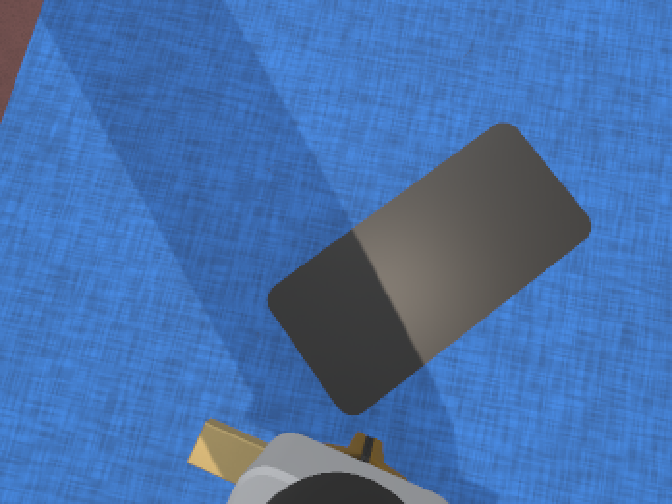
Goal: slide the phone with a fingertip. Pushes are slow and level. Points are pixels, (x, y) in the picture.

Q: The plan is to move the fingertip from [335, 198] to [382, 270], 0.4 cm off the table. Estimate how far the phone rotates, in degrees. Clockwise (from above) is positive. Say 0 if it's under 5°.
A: -20
